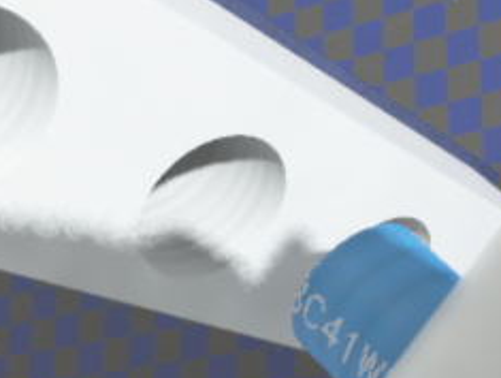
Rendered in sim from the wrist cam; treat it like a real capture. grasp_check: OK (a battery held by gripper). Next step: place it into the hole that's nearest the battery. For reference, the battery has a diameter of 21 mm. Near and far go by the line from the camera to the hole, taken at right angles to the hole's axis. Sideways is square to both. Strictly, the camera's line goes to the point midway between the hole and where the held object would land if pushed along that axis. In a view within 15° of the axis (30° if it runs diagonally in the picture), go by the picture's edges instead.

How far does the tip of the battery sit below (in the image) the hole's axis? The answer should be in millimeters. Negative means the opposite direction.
-5.5
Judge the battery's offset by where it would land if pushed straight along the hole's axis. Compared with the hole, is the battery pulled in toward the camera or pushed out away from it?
Pushed out
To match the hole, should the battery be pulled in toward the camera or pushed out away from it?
Pulled in
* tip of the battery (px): [355, 286]
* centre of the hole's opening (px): [214, 209]
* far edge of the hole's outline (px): [254, 245]
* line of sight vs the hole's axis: 49.0 degrees
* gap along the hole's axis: 20.4 mm
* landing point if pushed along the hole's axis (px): [267, 204]
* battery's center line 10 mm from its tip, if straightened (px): [402, 331]
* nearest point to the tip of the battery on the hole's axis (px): [303, 295]
